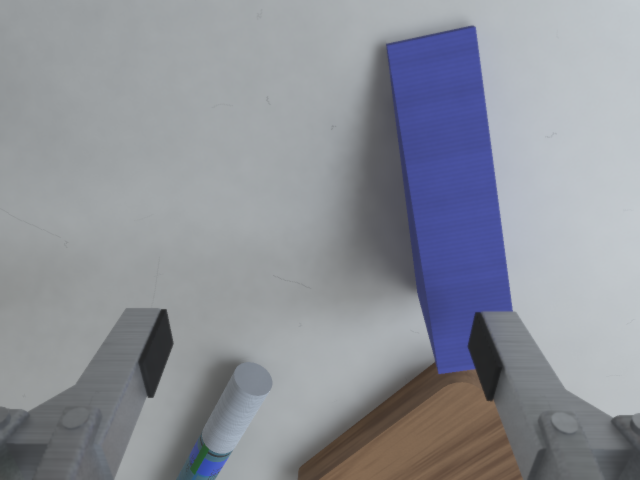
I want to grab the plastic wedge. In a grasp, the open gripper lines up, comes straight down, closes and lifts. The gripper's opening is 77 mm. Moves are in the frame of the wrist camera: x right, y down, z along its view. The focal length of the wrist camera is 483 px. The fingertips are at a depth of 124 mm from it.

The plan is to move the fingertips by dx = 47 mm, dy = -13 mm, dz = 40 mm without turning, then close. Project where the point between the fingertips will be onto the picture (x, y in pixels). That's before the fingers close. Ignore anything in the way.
(460, 267)

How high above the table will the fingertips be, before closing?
8 mm

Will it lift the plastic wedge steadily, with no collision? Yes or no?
Yes

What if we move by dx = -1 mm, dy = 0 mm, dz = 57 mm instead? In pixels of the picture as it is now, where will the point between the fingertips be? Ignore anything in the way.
(318, 300)

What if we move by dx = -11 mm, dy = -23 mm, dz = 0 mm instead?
(278, 239)
